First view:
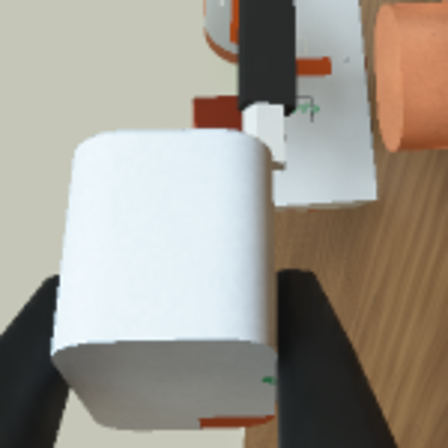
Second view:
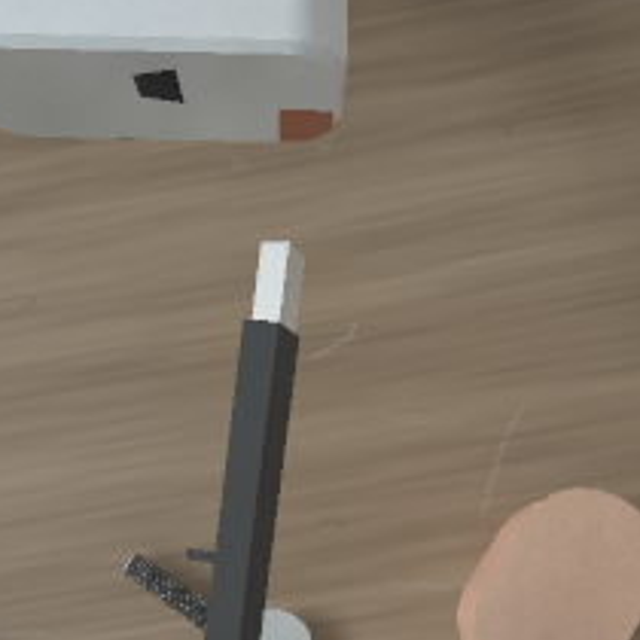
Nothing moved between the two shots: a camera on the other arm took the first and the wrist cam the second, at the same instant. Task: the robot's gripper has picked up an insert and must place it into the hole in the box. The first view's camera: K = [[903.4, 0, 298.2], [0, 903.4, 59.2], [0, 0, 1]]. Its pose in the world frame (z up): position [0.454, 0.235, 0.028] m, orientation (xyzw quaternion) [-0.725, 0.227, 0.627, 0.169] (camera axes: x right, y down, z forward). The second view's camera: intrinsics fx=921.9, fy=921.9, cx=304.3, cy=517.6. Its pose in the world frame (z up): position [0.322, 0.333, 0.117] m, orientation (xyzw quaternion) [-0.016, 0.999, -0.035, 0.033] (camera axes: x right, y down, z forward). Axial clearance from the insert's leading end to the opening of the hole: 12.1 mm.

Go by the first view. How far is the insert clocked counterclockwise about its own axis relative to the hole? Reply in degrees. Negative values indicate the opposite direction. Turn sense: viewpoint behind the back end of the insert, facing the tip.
16.6

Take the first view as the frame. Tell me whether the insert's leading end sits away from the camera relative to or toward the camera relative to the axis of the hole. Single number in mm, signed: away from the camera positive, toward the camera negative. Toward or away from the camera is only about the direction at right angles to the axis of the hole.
11.8

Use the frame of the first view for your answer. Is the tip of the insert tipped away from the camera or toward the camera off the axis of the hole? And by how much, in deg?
Away, 6.3 degrees

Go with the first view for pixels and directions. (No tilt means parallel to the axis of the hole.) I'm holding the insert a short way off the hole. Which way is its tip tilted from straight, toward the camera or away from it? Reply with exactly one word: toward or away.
away

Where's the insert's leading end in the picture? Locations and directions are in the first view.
(267, 165)

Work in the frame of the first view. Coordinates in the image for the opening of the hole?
(160, 207)

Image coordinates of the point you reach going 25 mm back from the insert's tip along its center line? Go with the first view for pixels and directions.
(266, 19)

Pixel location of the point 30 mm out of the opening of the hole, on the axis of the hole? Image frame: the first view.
(170, 20)

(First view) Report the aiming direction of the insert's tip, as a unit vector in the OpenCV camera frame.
[0.02, 0.89, -0.46]

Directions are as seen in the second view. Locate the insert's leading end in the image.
(282, 248)

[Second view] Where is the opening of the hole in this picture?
(158, 86)

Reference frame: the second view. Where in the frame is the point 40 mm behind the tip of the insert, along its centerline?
(239, 589)

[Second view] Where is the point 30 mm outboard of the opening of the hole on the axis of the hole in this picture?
(154, 385)

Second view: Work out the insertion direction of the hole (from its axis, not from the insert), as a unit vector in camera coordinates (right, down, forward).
[0.02, -1.00, -0.02]

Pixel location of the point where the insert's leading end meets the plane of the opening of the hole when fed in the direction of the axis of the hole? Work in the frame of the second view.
(283, 143)

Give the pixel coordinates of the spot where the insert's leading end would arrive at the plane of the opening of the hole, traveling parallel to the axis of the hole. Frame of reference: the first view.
(268, 242)
